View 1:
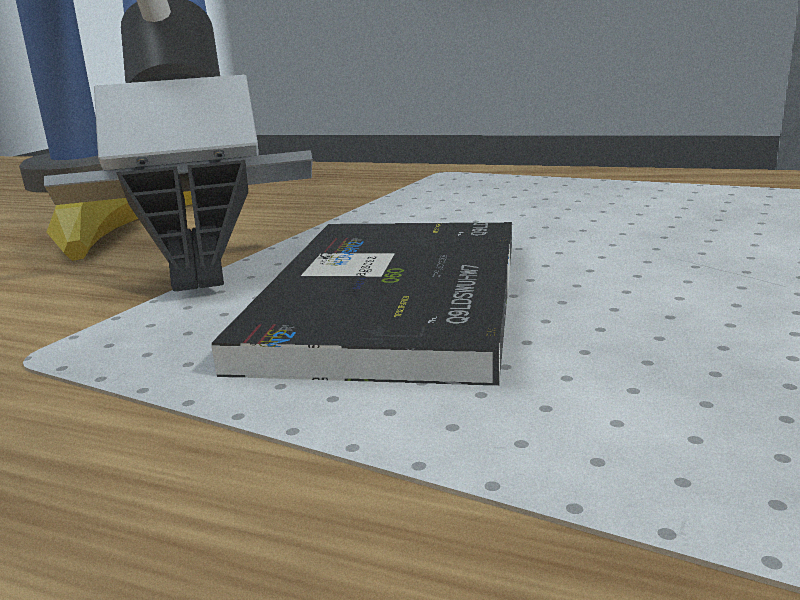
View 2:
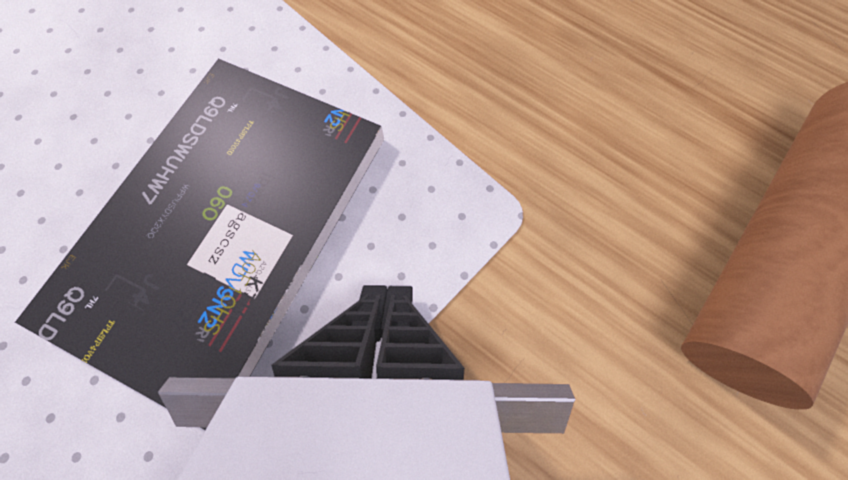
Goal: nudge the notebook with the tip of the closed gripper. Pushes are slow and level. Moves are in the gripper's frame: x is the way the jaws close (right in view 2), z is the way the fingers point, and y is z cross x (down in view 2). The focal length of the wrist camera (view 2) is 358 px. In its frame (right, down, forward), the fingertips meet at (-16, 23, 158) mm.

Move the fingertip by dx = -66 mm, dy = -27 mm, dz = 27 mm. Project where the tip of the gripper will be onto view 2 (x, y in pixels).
(252, 208)

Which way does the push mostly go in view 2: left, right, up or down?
left

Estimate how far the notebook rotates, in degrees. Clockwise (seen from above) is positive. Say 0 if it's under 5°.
-10

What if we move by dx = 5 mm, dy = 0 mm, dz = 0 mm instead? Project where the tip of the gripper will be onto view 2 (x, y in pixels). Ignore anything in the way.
(400, 291)

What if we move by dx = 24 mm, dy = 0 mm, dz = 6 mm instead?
(440, 284)
